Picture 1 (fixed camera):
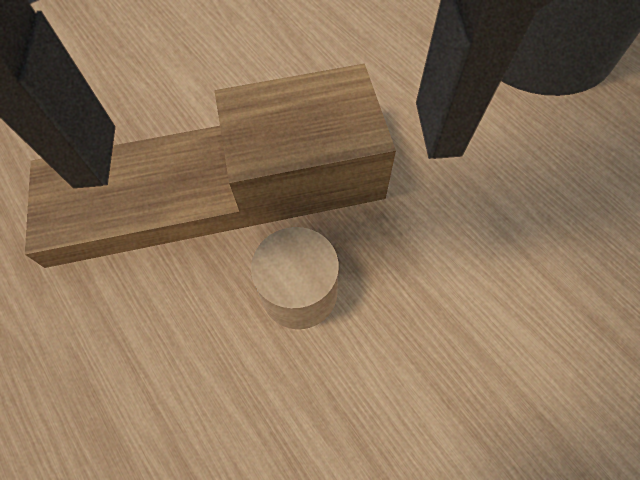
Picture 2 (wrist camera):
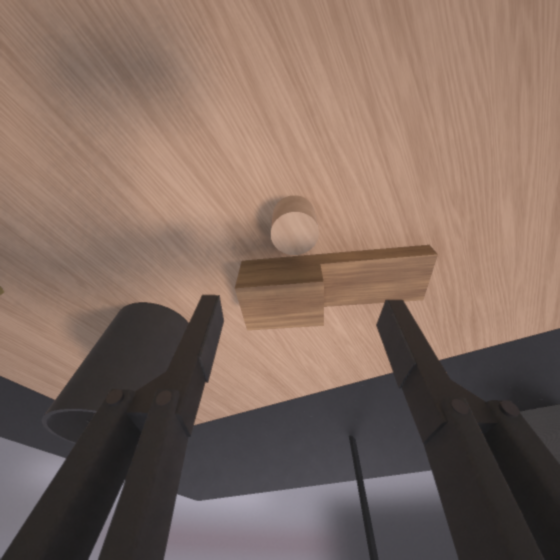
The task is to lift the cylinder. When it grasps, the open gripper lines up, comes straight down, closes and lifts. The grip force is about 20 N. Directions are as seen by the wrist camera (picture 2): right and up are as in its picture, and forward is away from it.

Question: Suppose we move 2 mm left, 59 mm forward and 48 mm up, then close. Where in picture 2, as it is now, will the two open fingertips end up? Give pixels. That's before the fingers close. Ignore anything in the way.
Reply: (238, 233) and (345, 235)

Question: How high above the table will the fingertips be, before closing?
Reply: 15 mm

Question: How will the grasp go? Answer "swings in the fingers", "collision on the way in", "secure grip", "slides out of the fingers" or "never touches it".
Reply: secure grip

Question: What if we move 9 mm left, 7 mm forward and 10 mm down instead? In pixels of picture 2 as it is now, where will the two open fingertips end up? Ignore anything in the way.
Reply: (207, 326) and (356, 330)

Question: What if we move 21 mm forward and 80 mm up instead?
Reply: (230, 163) and (365, 166)

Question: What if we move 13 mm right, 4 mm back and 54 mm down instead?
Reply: (248, 423) and (412, 428)

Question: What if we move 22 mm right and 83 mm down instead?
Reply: (266, 478) and (424, 483)

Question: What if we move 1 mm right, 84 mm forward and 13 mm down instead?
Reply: (246, 312) and (340, 315)

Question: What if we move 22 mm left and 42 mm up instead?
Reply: (176, 221) and (334, 225)
